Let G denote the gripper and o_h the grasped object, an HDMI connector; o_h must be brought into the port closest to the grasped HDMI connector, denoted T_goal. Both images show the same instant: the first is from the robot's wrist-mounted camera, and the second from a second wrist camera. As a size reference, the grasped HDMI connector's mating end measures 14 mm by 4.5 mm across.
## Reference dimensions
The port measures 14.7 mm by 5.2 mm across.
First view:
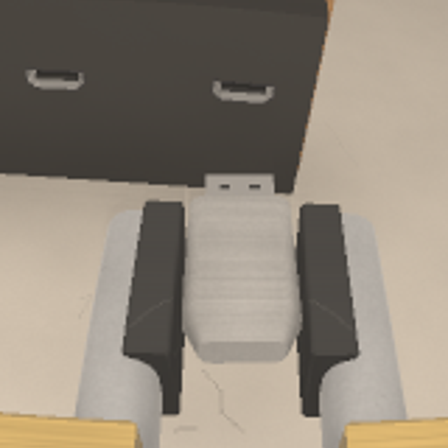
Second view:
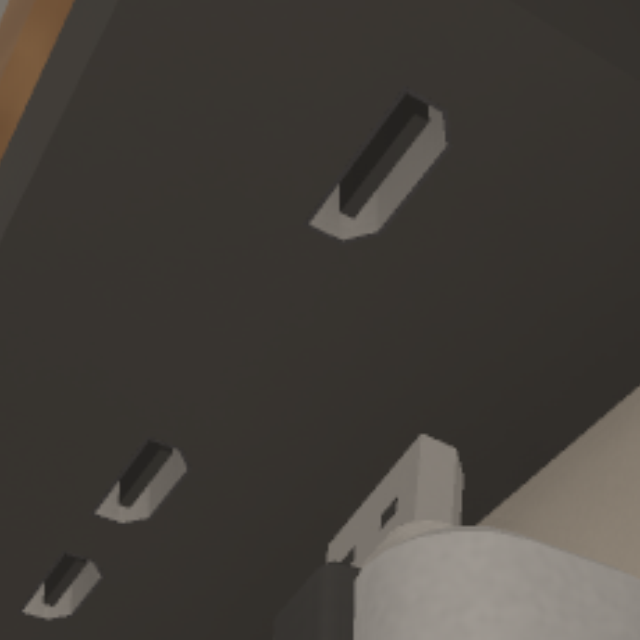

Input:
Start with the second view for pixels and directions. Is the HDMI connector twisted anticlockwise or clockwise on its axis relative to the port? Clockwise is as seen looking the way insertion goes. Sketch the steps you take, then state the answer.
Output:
Across its leading end, its midline runs from x=372, y=489 to x=428, y=512
Matched to the port, that would run from x=373, y=488 to x=426, y=514
So it's rolled about 4° anticlockwise
Final answer: Anticlockwise

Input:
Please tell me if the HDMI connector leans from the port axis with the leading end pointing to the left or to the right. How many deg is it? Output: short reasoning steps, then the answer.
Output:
Leading end at x=400, y=501
10 mm back along its center line: x=390, y=616
If it were straight, that would be at x=403, y=623
The difference has a component of 13.1 px to the left
At about 14.76 px/mm, that's 13.1 / 14.76 = 0.9 mm
Its back end leans asin(0.9 / 10) = 5° that way, so its leading end points to the right
Final answer: 5 degrees right

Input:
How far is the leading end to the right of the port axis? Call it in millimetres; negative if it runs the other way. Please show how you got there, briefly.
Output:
Leading end at x=400, y=501, port at x=383, y=176
Gap along the axis ≈ 30.8 mm
Pushed straight in, it lands at x=392, y=180
Its miss has a component of 8.7 px to the right
Scale that way ≈ 12.56 px/mm
Offset = 8.7 / 12.56 = 0.7 mm
Final answer: 0.7

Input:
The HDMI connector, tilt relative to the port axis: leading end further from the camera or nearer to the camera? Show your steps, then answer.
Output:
If it were straight, the HDMI connector would be seen about 54° from end-on
It's seen about 50° from end-on
Its back end leans 54 - 50 = 4° nearer to the camera, so its leading end points further from the camera
Final answer: Further
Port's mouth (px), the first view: x=243, y=92
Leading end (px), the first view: x=239, y=182
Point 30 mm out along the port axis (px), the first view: x=240, y=176
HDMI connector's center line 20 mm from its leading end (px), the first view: x=240, y=247
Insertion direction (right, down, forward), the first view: [-0.06, -0.73, 0.68]
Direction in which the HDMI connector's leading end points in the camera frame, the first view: [-0.10, -0.65, 0.75]
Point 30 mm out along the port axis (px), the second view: x=390, y=488
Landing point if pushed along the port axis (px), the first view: x=242, y=95
